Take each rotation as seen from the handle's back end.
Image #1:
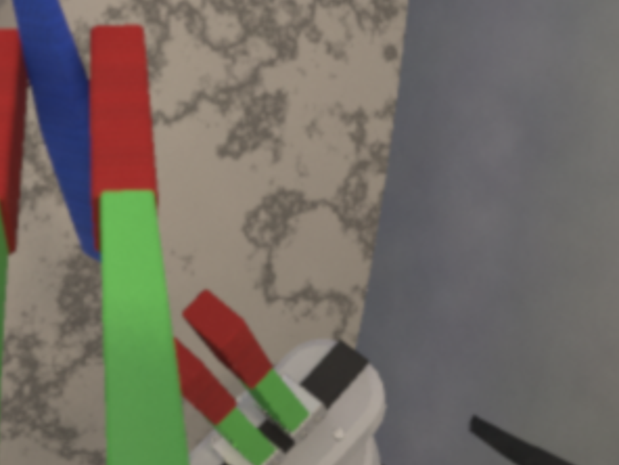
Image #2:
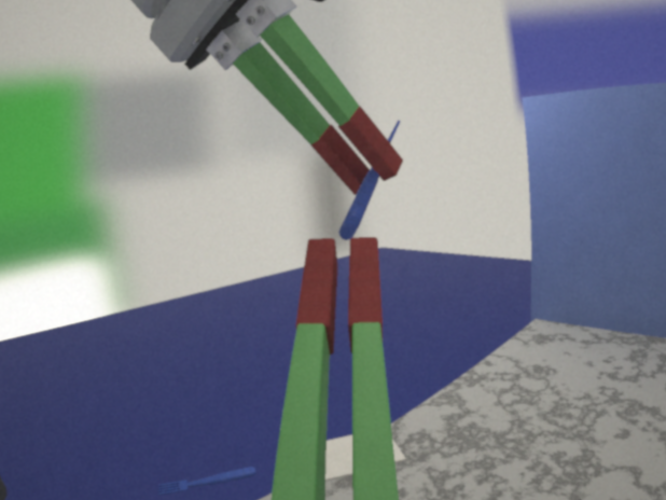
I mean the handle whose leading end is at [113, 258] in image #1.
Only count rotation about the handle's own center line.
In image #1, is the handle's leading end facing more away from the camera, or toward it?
away

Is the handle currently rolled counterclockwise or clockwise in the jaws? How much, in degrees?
clockwise, 29 degrees
